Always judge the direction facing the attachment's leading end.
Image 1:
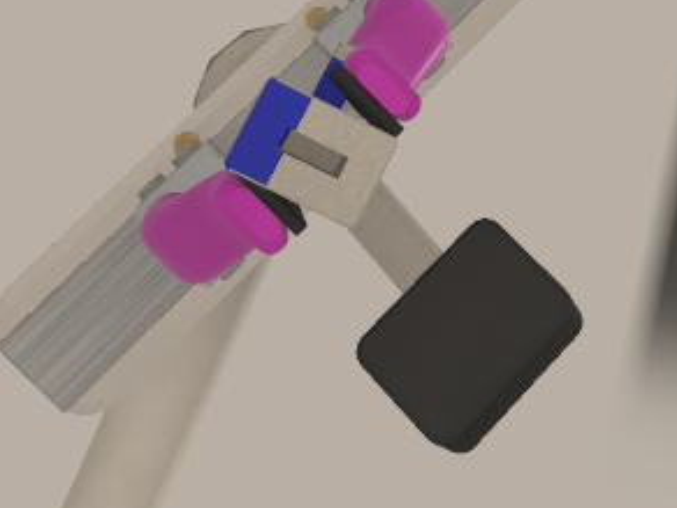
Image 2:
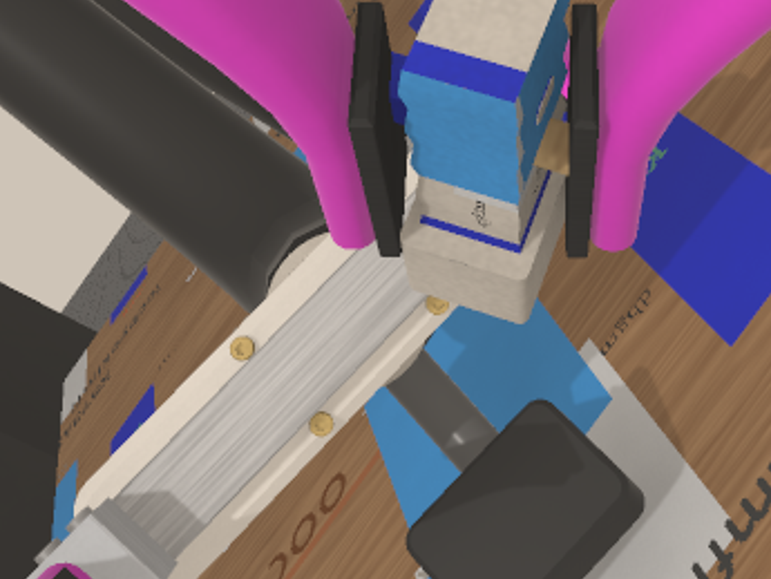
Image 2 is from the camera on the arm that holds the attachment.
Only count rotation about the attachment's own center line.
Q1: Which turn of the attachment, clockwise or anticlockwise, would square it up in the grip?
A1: clockwise
